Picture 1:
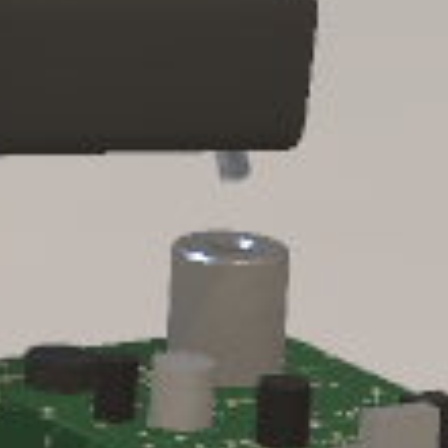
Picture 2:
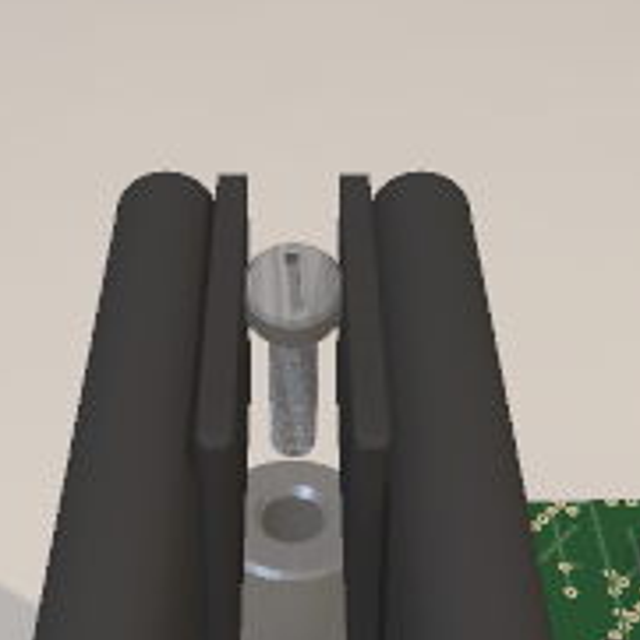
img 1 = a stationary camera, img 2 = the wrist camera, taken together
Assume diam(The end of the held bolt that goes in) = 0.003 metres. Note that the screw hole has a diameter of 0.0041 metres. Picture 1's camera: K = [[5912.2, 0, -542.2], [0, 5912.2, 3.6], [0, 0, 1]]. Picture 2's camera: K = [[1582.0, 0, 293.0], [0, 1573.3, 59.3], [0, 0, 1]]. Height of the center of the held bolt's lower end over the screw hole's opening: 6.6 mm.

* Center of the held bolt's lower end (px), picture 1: (235, 175)
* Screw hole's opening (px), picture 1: (231, 245)
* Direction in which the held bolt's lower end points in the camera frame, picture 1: [0.26, 0.90, 0.34]
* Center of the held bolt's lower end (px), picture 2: (293, 438)
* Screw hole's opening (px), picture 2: (292, 513)
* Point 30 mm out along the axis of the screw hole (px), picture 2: (294, 128)
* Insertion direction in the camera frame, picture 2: [0.00, 0.87, 0.49]
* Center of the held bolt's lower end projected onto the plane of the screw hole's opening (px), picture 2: (293, 512)
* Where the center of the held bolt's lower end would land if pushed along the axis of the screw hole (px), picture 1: (231, 245)
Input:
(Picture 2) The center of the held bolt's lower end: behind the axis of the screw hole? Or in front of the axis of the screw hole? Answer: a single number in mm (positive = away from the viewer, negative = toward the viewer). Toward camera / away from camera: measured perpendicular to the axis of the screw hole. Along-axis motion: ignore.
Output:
0.0
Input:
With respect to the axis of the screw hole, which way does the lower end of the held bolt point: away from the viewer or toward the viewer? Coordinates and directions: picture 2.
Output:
Away
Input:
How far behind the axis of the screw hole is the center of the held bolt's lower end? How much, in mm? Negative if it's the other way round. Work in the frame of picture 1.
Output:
0.0
